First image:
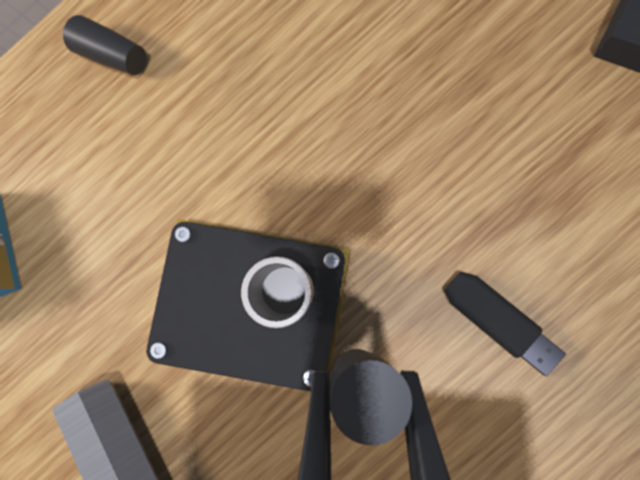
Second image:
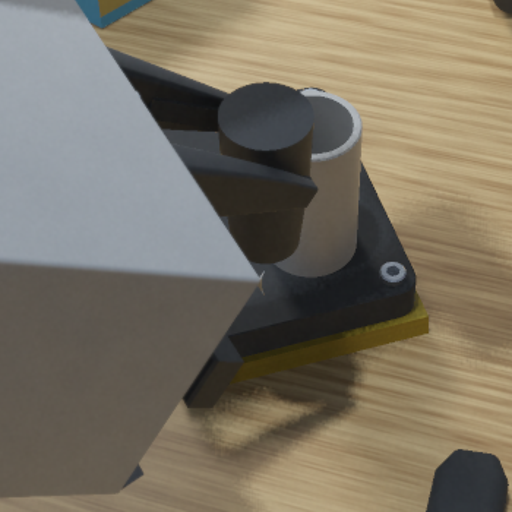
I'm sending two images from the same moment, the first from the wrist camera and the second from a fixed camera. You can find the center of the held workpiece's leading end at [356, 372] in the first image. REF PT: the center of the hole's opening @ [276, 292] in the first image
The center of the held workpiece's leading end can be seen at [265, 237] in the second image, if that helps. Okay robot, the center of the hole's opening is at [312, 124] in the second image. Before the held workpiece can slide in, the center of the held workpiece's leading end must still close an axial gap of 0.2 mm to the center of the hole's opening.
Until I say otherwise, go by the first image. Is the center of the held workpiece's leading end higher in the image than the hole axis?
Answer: no
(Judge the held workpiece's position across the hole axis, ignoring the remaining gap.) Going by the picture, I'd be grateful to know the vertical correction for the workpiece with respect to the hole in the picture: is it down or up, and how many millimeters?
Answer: Up, 24.5 mm
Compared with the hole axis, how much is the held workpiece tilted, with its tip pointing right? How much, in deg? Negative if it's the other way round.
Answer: 0
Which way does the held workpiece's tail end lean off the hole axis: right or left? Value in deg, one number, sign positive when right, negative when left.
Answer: 0
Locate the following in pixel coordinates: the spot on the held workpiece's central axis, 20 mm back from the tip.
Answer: [363, 387]
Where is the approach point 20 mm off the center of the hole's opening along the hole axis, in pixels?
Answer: [269, 293]
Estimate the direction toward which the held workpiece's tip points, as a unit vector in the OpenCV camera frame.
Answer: [-0.01, 0.11, 0.99]
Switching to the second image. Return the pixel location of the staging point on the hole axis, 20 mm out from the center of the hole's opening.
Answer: [313, 57]
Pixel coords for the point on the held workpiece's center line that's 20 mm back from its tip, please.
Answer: [265, 171]
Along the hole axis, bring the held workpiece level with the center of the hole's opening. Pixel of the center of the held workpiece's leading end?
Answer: [265, 238]
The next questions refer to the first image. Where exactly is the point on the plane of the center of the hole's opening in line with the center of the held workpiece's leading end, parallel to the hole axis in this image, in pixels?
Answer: [356, 372]
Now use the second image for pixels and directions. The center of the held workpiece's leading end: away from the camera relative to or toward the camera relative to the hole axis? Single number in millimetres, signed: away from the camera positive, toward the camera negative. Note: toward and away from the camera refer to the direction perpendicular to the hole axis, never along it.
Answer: -33.5
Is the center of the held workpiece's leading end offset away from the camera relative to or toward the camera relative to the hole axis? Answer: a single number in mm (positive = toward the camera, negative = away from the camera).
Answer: +33.5
